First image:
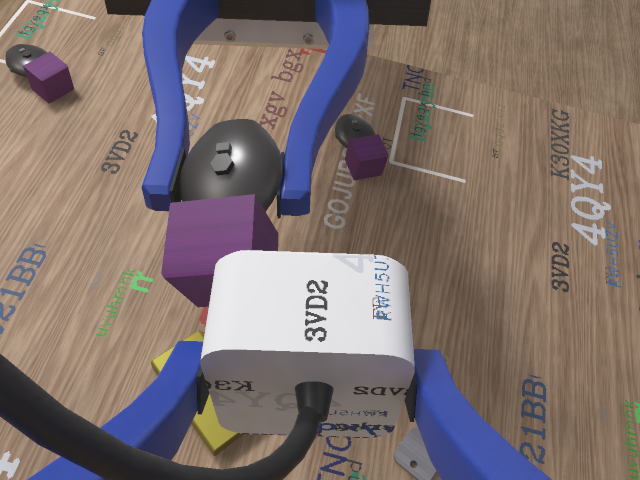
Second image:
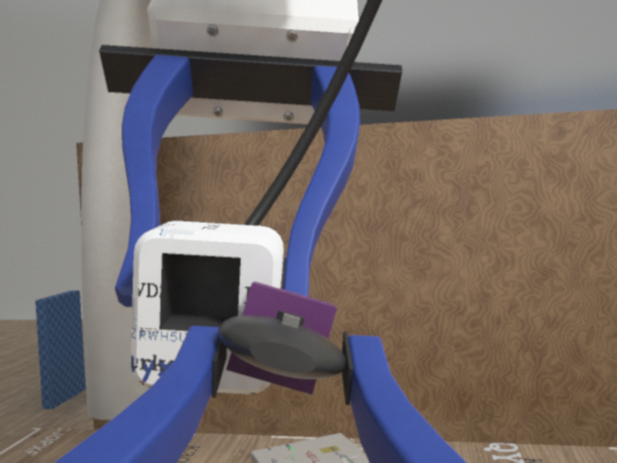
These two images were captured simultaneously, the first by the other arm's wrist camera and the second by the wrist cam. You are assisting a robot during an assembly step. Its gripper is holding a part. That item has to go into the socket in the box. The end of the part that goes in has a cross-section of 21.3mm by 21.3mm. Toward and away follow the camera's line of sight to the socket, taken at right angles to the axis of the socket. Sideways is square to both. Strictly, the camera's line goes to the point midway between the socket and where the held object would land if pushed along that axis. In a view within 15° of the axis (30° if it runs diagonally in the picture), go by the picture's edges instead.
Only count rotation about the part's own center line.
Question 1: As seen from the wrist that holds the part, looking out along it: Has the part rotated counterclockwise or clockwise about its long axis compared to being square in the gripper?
clockwise

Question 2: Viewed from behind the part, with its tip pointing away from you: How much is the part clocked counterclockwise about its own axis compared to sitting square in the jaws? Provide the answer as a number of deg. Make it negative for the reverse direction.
-13

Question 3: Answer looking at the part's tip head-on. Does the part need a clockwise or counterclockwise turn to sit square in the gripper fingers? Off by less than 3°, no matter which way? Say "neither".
clockwise

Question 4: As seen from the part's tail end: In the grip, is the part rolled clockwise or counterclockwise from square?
clockwise

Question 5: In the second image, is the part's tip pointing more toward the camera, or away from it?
away
